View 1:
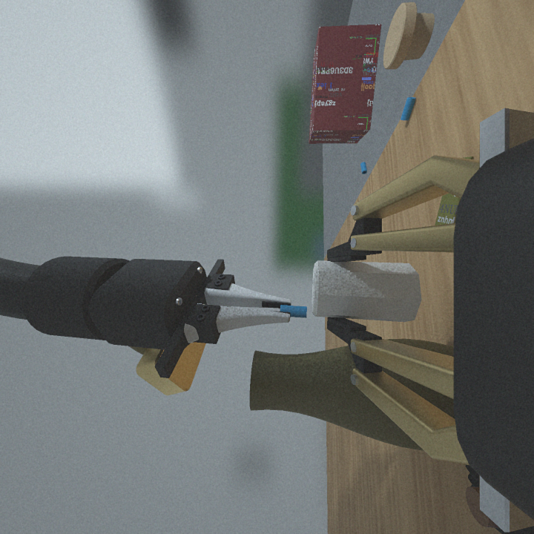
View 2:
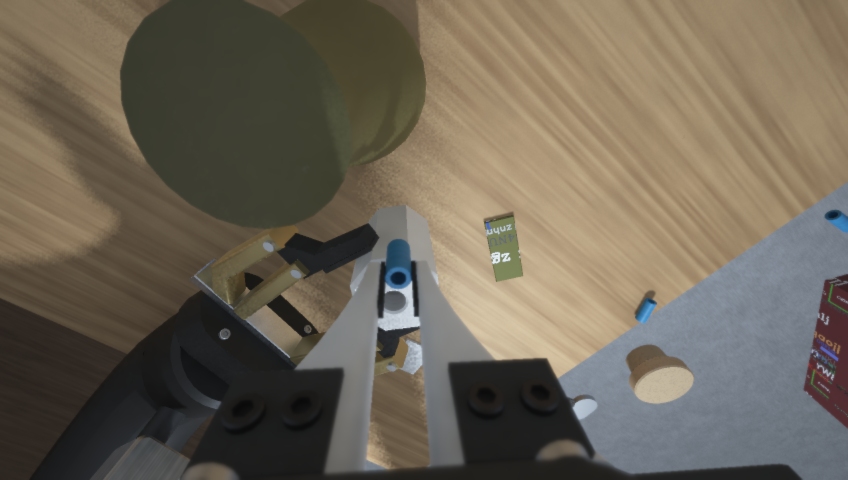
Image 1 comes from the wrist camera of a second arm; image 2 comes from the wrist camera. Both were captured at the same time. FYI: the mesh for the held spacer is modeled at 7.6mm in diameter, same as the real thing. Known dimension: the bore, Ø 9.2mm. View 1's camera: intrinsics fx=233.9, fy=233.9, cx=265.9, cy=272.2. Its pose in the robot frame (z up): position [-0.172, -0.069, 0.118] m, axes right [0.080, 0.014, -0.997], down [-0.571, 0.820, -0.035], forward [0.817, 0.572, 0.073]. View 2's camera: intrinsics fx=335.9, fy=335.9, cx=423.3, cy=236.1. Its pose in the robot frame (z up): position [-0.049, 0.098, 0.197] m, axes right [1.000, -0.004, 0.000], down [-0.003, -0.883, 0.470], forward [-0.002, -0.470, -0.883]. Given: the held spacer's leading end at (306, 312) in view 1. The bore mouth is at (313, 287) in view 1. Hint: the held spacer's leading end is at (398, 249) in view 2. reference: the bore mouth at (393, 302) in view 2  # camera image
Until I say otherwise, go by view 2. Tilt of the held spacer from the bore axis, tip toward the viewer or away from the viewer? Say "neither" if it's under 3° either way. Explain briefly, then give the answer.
Tip at (398, 249)
10 mm back along its center line: (398, 264)
If it were straight, that would be at (398, 264)
The difference has a component of 0.0 px away from the viewer
At about 2.88 px/mm, that's 0.0 / 2.88 = 0.0 mm
Its back end leans asin(0.0 / 10) = 0° that way
=> neither

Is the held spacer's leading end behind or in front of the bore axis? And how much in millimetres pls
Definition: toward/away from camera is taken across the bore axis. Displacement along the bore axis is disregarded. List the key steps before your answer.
View 2: tip at (398, 249), bore at (393, 302)
View 1: tip at (306, 312), bore at (313, 287)
Let g be the gap along the axis, d the offset away from view 2's camera, and s the offset to the right in view 2
s ≈ 1.3 mm
In view 2 it looks -17.1 mm out along the axis: 0.6 g + 0.8 d - 0.01 s = -17.1
In view 1 it looks 3.9 mm out along the axis: 1.0 g - 0.03 d + 0.04 s = 3.9
Solving: g = 3.1 mm, d = -23.7 mm
=> In front, 23.7 mm

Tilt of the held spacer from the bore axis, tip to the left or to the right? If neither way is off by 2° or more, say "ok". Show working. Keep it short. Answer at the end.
Tip at (398, 249)
10 mm back along its center line: (398, 264)
If it were straight, that would be at (398, 264)
The difference has a component of 0.0 px to the right
At about 3.34 px/mm, that's 0.0 / 3.34 = 0.0 mm
Its back end leans asin(0.0 / 10) = 0° that way
=> ok

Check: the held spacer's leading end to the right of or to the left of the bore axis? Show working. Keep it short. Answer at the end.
Tip at (398, 249), bore at (393, 302)
Gap along the axis ≈ 3.1 mm
Pushed straight in, it lands at (398, 244)
Its miss has a component of 3.8 px to the right
Scale that way ≈ 2.86 px/mm
Offset = 3.8 / 2.86 = 1.3 mm
=> Right
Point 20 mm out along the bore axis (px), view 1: (280, 285)
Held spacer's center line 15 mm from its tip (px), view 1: (284, 310)
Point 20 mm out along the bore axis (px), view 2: (392, 341)
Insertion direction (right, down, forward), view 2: [-0.06, -0.43, 0.90]
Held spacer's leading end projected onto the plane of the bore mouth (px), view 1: (311, 312)
